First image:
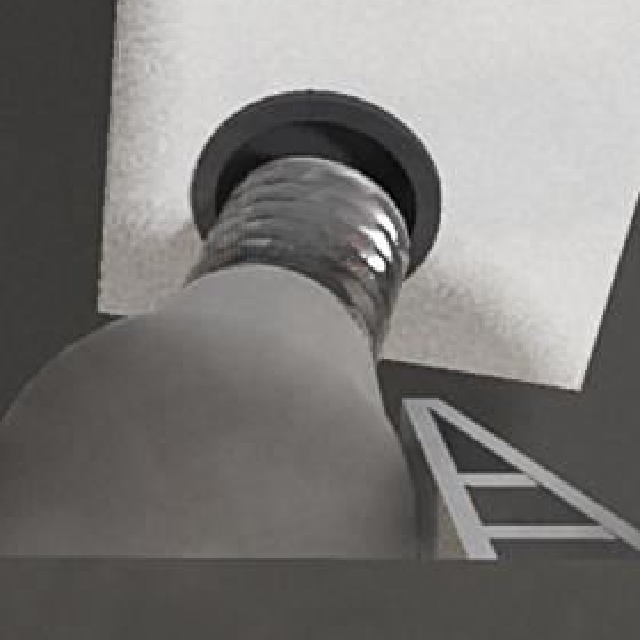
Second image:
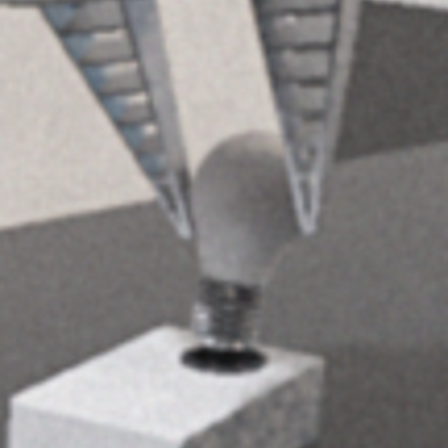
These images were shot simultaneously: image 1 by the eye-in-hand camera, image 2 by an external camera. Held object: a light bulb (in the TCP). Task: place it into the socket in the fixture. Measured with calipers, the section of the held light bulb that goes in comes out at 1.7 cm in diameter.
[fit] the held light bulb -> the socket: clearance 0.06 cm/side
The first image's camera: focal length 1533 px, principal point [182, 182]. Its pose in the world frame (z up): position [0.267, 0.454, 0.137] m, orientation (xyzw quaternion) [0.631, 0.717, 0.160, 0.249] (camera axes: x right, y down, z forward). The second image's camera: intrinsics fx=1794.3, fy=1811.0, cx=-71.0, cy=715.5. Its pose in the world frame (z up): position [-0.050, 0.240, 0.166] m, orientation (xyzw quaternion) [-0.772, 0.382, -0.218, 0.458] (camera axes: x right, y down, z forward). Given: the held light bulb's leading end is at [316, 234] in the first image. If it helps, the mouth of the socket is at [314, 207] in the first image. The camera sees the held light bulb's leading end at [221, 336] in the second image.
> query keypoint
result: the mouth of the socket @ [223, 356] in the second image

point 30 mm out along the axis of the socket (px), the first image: [280, 434]
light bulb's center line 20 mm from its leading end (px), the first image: [256, 380]
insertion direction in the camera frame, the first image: [0.16, -0.54, 0.82]
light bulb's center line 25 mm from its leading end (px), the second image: [242, 239]
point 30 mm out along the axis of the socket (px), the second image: [231, 237]
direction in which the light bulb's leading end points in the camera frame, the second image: [-0.11, 0.83, 0.55]
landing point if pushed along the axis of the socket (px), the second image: [220, 356]
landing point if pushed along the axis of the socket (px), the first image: [321, 202]
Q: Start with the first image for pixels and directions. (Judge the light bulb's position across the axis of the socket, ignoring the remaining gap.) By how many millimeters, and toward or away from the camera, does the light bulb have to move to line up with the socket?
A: 0.7 mm away from the camera.
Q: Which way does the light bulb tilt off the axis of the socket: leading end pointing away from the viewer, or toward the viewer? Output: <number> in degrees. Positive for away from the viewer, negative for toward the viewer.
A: -1
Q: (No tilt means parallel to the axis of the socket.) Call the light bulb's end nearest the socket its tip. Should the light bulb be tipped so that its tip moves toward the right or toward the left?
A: Its tip should move toward the left.
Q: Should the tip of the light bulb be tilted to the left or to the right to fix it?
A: The tip should be tilted to the left.
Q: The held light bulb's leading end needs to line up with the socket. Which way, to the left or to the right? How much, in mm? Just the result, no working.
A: left, 0.5 mm
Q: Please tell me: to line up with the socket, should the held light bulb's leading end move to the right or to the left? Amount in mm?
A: left, 0.5 mm
